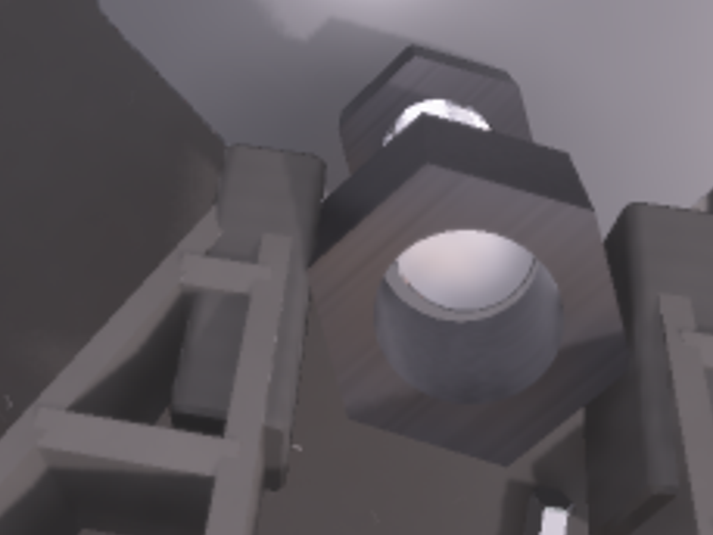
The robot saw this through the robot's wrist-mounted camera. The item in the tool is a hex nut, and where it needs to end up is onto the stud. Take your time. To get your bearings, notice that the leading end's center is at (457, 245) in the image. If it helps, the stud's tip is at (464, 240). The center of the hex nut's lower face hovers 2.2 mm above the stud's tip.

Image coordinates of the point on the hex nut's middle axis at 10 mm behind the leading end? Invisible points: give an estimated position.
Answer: (464, 297)
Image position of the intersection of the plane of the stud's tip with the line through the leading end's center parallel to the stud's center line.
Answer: (456, 239)
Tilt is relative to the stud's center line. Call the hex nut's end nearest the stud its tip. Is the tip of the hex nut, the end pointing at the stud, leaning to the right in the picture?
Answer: Yes
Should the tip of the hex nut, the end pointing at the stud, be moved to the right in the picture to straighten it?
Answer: No
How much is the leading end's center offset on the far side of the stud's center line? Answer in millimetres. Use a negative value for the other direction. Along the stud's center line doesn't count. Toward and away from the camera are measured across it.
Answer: -0.3
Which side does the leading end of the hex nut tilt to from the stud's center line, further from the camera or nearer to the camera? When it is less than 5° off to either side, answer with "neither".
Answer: Nearer
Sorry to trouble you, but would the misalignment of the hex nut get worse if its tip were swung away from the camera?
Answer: No
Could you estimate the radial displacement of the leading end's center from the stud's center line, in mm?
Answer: 0.8 mm
